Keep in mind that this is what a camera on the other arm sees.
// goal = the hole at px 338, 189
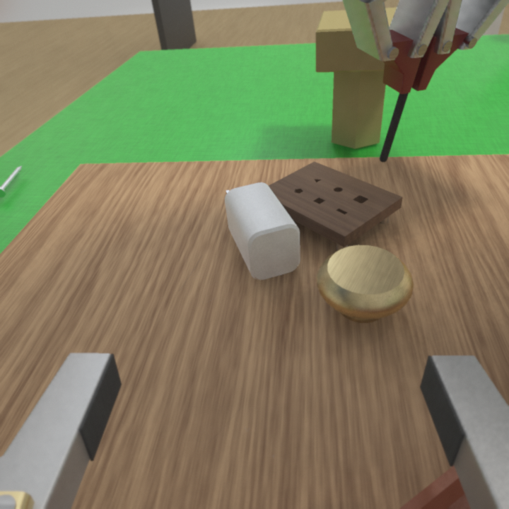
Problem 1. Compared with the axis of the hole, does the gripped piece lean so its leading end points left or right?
left

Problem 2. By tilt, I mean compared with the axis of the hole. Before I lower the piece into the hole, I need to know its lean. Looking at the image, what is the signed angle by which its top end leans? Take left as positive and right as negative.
-9°

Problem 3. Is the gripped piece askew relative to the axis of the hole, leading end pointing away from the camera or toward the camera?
away

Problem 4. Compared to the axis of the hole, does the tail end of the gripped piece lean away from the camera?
no

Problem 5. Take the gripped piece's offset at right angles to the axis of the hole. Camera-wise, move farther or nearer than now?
Nearer

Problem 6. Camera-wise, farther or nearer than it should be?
Farther
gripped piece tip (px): [382, 161]
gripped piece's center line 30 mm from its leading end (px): [399, 106]
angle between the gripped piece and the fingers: 0 deg
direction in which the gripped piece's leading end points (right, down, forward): [-0.06, 0.72, 0.70]
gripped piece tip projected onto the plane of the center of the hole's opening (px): [380, 175]
